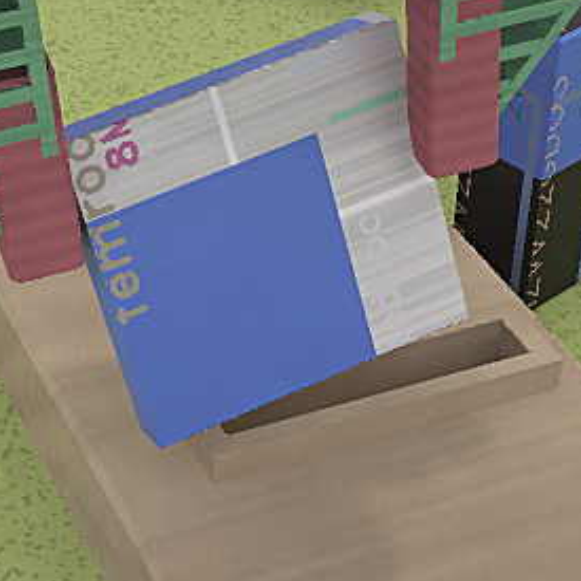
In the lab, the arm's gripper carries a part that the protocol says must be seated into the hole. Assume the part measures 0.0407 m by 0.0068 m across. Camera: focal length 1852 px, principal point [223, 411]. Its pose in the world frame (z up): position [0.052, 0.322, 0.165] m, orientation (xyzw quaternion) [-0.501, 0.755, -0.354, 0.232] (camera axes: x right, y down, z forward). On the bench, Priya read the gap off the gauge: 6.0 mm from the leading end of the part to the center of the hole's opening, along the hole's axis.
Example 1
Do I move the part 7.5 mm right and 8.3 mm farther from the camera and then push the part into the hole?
No. Swing the part's top 17 deg right and 14 deg closer to the camera, pivoting on its leading end. Then make that move, and guide it straight in.
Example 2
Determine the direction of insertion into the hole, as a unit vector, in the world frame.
[0.00, 0.00, -1.00]
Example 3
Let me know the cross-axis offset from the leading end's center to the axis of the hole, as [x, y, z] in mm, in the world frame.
[3.8, -10.6, 0.0]
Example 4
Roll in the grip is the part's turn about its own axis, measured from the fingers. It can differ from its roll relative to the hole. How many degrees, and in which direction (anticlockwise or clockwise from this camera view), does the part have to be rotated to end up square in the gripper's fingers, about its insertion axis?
6°, clockwise
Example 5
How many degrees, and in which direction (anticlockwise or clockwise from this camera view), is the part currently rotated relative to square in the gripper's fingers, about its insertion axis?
6°, anticlockwise
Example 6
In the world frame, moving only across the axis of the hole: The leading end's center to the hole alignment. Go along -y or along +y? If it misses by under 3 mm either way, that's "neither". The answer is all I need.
-y
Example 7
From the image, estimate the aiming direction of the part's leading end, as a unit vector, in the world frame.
[-0.34, -0.15, -0.93]
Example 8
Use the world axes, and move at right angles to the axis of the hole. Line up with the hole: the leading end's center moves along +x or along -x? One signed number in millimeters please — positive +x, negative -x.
+3.8
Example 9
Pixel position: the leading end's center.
[306, 374]
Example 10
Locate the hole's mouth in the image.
[369, 373]
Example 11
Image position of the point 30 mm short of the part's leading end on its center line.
[238, 138]
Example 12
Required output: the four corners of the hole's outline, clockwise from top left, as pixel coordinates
[202, 397], [500, 318], [530, 351], [227, 434]
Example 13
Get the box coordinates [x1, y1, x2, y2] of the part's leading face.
[141, 304, 469, 450]
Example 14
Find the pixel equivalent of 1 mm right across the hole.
8.1
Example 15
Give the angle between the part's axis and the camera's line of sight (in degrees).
67 deg
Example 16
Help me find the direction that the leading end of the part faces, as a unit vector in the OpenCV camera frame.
[0.27, 0.87, 0.40]
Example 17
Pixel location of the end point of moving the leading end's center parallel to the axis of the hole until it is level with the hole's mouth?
[305, 413]
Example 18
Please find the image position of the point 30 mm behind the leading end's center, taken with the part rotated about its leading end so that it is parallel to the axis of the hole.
[315, 158]
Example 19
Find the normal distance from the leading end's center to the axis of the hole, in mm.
11.2 mm
